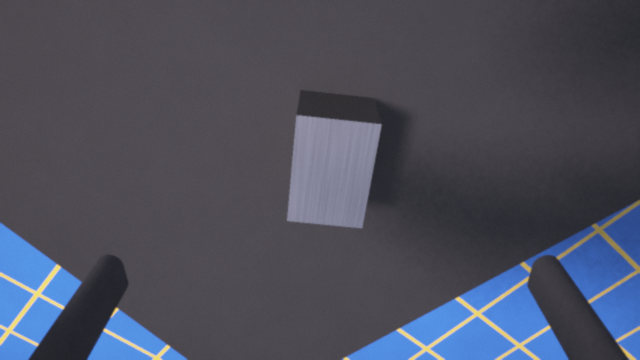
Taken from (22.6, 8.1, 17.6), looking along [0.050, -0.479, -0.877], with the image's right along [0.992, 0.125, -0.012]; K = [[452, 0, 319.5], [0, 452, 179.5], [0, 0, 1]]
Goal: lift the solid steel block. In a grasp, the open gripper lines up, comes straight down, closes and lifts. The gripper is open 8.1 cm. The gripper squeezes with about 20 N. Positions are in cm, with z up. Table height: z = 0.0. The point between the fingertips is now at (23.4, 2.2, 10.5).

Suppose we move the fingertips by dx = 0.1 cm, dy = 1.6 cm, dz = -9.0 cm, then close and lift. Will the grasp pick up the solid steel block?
No
